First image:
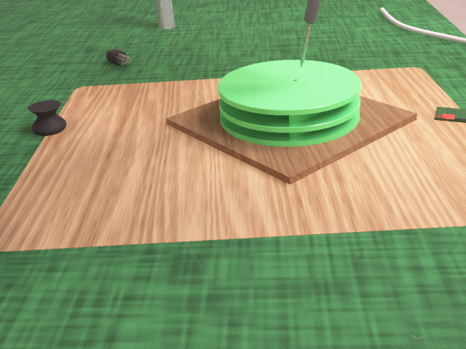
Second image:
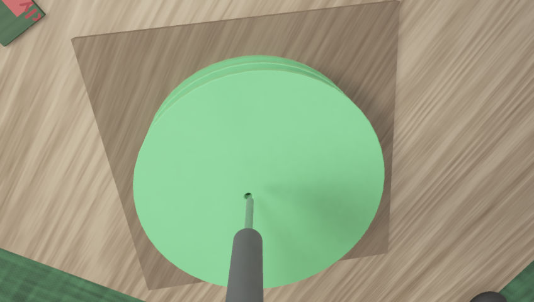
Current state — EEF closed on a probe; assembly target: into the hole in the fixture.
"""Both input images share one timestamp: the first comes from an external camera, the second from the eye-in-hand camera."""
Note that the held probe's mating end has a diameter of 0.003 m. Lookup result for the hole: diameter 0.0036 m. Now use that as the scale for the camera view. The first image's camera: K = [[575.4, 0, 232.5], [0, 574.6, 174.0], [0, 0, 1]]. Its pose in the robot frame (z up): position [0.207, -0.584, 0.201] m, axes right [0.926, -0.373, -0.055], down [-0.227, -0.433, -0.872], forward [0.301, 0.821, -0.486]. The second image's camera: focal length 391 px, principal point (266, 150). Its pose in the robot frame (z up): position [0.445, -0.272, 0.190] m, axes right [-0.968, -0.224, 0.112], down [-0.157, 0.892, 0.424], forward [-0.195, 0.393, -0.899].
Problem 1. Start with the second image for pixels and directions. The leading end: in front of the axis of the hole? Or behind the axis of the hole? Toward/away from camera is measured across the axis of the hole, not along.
In front

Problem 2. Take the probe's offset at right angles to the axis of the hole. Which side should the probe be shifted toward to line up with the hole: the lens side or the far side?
the far side

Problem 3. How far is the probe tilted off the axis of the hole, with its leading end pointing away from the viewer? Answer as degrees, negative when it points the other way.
10.1

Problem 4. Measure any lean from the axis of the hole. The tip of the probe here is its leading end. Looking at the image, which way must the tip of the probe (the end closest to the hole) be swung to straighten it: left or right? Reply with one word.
left

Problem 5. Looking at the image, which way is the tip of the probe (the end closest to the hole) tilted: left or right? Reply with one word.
right
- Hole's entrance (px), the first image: (294, 79)
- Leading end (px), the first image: (301, 67)
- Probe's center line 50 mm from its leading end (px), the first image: (313, 5)
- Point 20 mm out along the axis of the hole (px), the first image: (294, 56)
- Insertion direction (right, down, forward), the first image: [0.06, 0.87, 0.49]
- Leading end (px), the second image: (250, 196)
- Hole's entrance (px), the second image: (248, 196)
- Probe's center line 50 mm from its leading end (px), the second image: (246, 259)
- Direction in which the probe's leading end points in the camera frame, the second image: [-0.02, -0.27, 0.96]
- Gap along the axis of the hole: 13.1 mm
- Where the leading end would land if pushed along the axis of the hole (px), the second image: (248, 181)
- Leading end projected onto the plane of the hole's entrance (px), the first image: (301, 82)
